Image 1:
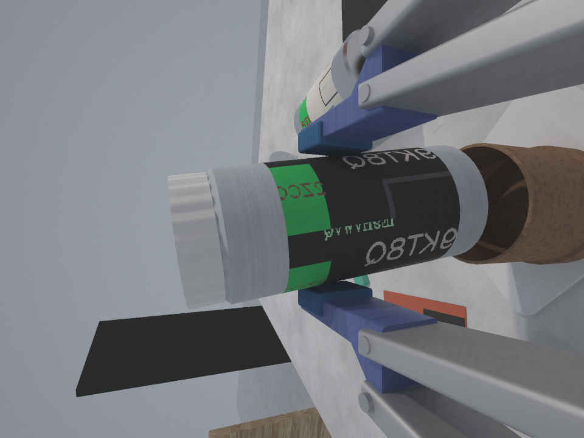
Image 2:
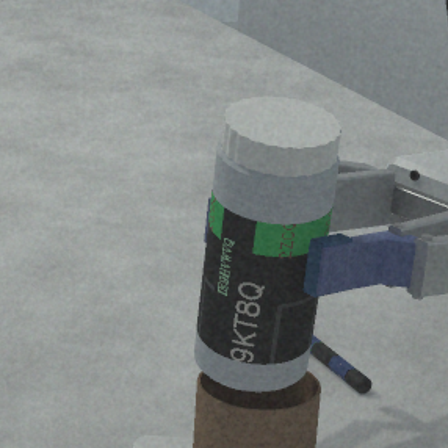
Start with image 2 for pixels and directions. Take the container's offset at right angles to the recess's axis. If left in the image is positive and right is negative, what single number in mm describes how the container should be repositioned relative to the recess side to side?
-4.3 mm

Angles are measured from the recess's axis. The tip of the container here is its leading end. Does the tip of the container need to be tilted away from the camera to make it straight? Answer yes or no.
no

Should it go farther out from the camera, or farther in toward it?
Farther out from the camera, 1.9 mm.

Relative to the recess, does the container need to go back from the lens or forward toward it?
Back from the lens, 1.9 mm.

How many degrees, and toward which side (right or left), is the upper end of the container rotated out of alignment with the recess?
3° to the right
